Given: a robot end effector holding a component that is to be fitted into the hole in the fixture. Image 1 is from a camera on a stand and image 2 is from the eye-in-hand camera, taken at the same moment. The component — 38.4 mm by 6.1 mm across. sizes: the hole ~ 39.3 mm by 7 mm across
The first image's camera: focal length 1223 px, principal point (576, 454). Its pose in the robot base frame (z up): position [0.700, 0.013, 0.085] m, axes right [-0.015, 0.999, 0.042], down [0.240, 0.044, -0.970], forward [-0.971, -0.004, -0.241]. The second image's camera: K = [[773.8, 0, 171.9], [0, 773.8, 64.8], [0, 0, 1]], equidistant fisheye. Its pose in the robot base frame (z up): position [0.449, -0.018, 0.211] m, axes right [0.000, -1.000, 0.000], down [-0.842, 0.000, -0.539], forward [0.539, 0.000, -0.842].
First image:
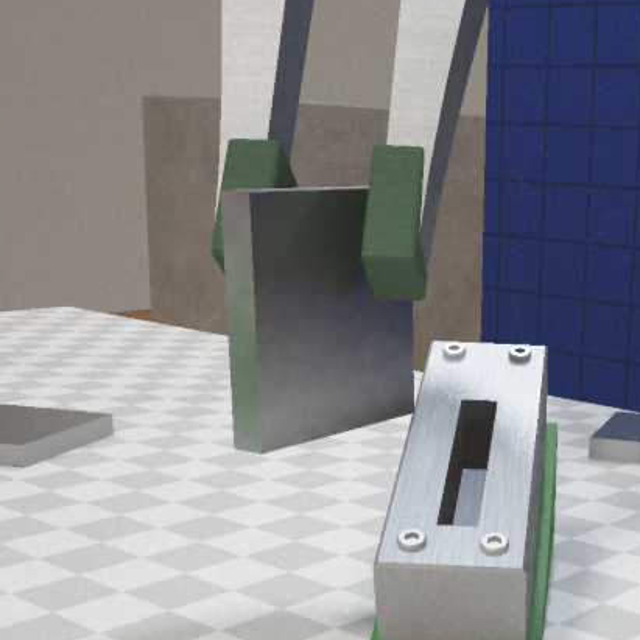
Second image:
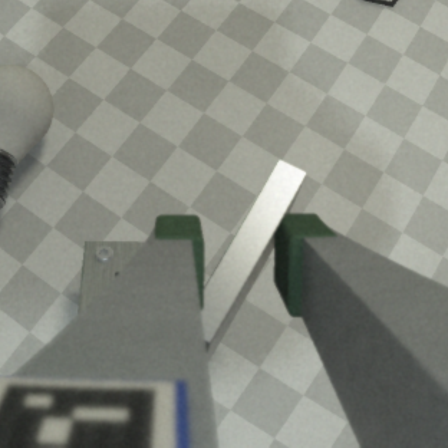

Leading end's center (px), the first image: (330, 430)
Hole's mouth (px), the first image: (469, 458)
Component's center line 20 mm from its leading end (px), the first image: (326, 314)
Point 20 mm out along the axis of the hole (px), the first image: (467, 361)
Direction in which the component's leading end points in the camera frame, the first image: [-0.02, 0.97, 0.24]
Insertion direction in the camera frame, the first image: [-0.03, 0.82, 0.57]
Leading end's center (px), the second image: (226, 304)
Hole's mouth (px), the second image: (126, 336)
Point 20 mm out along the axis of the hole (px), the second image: (121, 286)
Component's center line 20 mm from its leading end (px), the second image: (235, 280)
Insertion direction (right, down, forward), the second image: [0.00, 0.80, 0.60]
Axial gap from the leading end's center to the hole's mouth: 7.4 mm
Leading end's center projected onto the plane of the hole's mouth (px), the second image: (225, 322)
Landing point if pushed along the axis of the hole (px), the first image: (333, 465)
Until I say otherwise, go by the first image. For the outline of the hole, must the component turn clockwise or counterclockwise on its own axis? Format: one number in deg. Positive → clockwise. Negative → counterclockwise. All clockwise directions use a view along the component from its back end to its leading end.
-30
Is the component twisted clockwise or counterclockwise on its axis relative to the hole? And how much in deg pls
30° clockwise
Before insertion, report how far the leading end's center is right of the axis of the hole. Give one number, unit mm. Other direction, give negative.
-23.8
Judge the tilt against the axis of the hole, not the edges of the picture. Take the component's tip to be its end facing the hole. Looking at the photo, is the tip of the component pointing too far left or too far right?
It's pointing too far left.
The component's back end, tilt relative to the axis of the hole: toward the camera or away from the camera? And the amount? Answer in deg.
20° away
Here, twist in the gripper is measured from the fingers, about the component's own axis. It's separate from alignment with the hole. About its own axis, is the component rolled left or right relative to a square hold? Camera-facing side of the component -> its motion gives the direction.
Left
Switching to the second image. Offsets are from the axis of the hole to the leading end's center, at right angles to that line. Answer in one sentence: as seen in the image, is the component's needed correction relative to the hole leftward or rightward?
Its needed correction is leftward.
